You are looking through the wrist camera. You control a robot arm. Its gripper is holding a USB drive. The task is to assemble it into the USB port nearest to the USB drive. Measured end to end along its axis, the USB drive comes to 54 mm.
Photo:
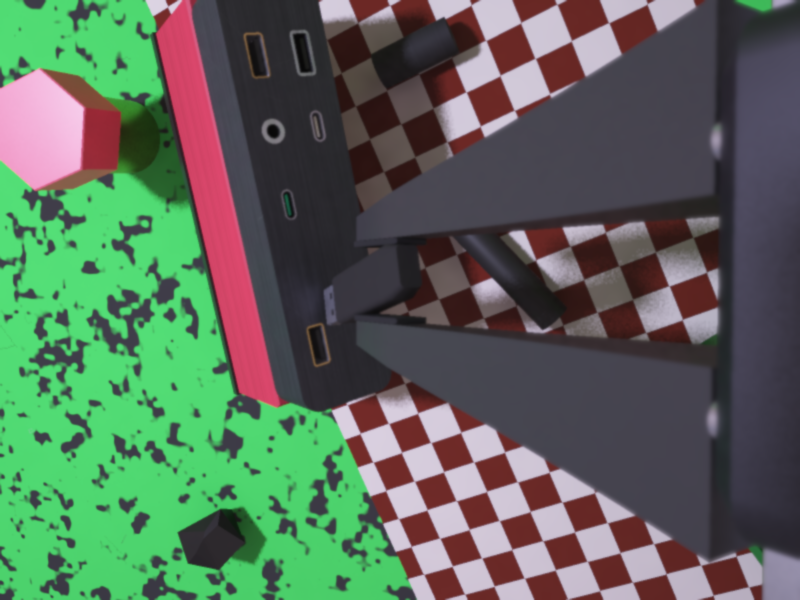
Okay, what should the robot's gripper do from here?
Swing the USB drive's back end 13° toward the bottom of the picture and 6° away from the viewer, pivoting on its leading end. Twist it 13° anticlockwise, as seen from its back end. Shift the USB drive 12.8 mm toward the bottom of the picture and 1.4 mm toward the viewer. Then push it straight in.
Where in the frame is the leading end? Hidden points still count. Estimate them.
[331, 307]
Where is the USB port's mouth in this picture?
[318, 344]
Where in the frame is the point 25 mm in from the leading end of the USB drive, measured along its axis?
[363, 290]
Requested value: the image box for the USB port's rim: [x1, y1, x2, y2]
[307, 324, 329, 365]
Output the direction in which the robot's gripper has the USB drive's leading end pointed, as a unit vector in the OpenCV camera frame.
[-0.46, 0.21, 0.86]
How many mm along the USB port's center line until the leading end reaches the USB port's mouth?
3.1 mm
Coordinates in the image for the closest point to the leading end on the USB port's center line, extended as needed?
[322, 345]
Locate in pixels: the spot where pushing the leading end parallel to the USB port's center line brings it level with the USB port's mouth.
[327, 307]
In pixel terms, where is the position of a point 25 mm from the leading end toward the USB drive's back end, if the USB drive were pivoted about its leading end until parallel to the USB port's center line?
[369, 310]
